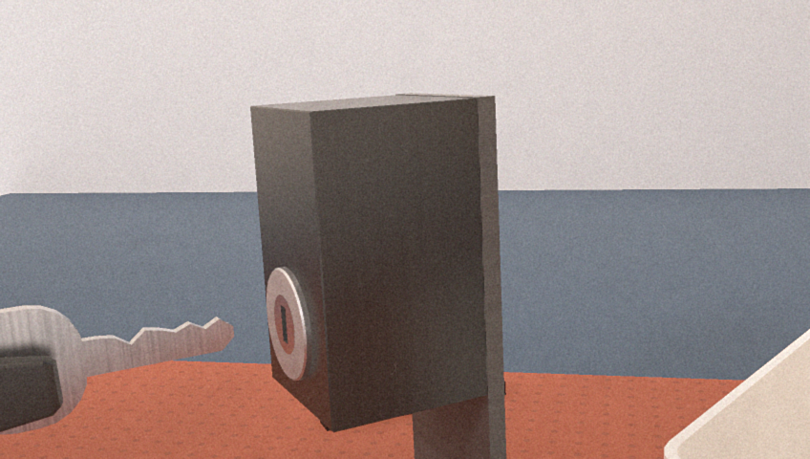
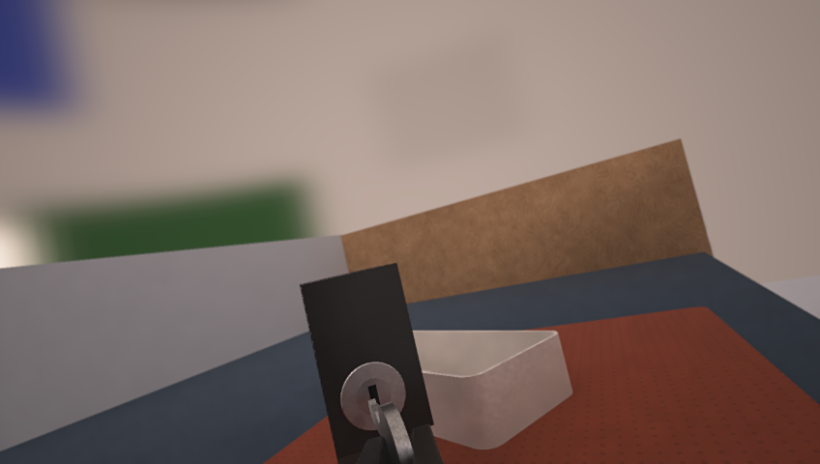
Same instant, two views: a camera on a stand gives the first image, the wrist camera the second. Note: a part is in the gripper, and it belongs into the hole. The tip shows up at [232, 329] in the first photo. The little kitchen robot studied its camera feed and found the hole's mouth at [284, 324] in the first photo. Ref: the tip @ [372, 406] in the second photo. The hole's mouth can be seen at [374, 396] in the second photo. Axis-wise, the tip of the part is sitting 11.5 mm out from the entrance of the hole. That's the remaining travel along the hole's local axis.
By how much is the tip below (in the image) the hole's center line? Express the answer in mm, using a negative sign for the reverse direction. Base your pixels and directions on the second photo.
0.5
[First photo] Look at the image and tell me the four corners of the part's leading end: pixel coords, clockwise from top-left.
[230, 323], [233, 326], [234, 336], [231, 333]
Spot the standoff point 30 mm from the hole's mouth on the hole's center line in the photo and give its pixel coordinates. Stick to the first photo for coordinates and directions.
[151, 349]
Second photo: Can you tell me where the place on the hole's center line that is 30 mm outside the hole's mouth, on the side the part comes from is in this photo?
[390, 420]
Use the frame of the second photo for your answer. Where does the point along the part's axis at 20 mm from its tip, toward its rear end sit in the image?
[382, 424]
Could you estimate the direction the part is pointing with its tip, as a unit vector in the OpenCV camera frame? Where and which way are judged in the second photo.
[-0.25, 0.11, 0.96]
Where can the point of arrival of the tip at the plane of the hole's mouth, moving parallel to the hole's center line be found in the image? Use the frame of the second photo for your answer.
[367, 398]
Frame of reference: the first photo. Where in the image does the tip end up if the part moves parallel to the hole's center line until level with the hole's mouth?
[280, 321]
